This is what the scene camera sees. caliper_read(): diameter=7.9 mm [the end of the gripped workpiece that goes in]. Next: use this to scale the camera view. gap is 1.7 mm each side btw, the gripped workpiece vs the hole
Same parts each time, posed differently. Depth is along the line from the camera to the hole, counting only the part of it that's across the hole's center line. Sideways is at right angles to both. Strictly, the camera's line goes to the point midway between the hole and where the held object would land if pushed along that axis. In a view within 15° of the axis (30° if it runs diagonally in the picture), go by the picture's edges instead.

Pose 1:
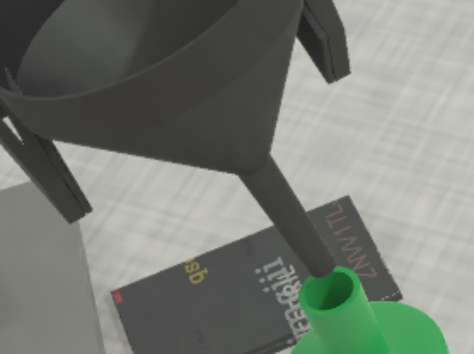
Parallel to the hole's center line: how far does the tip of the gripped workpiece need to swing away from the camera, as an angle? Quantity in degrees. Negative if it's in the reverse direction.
4
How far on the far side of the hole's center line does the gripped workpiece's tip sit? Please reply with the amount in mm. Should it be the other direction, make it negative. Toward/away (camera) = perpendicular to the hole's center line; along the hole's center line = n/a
1.9
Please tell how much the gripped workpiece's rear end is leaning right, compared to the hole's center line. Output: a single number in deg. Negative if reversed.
-7
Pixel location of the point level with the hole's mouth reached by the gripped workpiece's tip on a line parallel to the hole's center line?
(330, 283)

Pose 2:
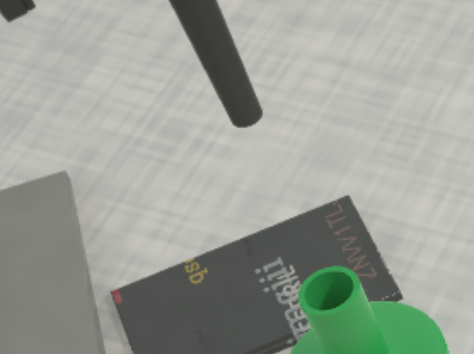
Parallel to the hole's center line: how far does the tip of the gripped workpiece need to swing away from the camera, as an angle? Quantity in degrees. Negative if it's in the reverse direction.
0
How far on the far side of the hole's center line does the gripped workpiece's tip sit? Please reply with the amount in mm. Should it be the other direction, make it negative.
1.7
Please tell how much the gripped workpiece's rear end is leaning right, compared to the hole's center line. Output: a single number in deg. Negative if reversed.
0
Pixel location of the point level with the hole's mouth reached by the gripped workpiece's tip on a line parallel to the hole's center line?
(325, 286)

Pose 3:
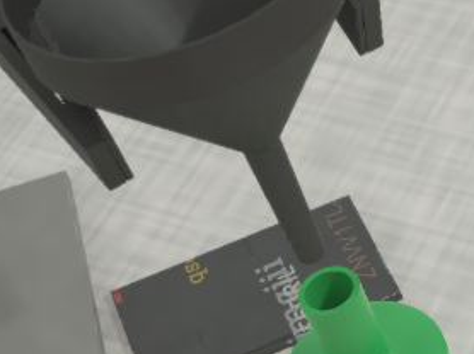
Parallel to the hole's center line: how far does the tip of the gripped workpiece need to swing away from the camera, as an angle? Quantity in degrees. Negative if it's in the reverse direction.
0
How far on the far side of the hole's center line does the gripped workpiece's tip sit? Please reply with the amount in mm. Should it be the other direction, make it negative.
0.0
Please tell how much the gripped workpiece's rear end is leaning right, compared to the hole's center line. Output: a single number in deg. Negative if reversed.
0
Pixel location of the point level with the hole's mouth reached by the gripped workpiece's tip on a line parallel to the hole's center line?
(328, 290)

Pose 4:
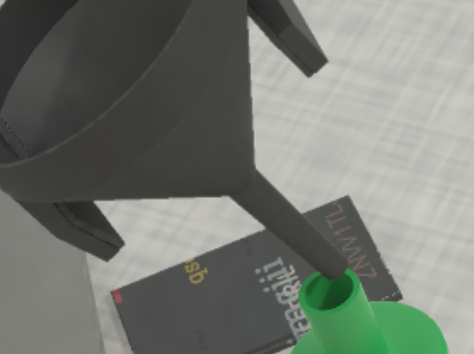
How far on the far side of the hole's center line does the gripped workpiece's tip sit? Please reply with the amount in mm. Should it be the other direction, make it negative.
0.7
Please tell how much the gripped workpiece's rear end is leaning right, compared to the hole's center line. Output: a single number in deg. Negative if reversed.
-18
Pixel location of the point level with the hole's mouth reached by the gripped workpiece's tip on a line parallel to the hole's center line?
(342, 281)

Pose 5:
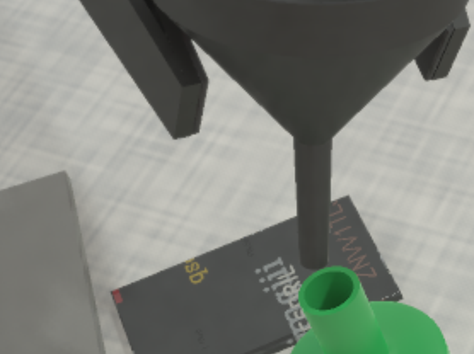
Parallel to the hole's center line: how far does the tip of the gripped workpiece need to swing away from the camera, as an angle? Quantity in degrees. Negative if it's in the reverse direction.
2
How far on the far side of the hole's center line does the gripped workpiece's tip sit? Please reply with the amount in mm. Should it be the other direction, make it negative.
4.8
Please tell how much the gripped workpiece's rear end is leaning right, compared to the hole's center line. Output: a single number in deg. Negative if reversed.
18
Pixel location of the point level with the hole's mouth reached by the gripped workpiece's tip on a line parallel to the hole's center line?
(321, 276)

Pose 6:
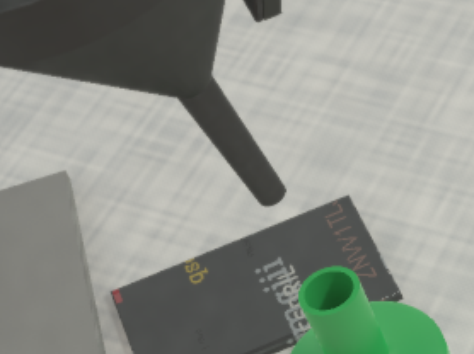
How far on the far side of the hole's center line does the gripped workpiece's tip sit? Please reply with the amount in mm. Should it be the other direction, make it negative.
5.5
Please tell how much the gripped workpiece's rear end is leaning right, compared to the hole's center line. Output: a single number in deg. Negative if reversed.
-8
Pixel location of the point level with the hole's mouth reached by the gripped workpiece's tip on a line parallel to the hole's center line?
(311, 278)
